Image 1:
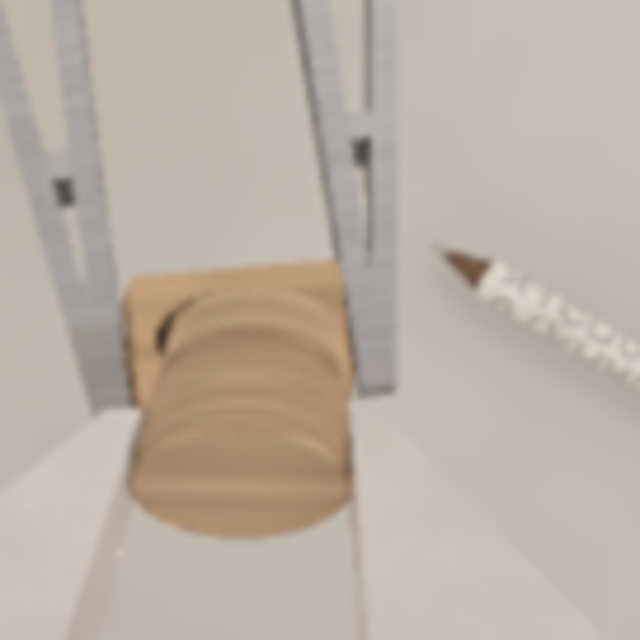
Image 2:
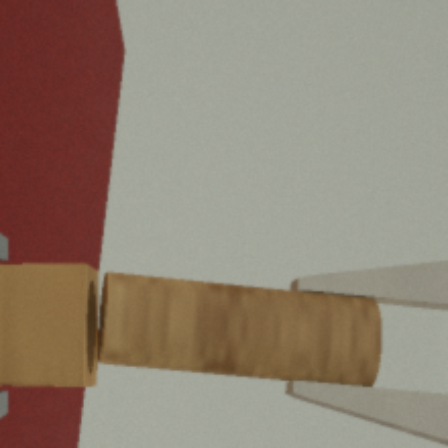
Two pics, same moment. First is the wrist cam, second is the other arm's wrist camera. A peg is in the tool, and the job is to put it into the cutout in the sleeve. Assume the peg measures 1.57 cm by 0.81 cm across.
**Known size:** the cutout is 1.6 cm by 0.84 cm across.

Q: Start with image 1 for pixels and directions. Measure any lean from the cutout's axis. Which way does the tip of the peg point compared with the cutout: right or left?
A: Right
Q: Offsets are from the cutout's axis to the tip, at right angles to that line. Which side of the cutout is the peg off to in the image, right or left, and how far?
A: Right, 2 mm
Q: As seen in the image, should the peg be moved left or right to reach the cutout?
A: Left
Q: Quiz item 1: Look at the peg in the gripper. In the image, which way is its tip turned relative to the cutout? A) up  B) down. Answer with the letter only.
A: A
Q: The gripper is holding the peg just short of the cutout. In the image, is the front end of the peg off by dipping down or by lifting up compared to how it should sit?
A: up
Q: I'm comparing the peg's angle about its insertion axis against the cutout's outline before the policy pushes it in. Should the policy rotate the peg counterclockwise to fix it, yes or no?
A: Yes.
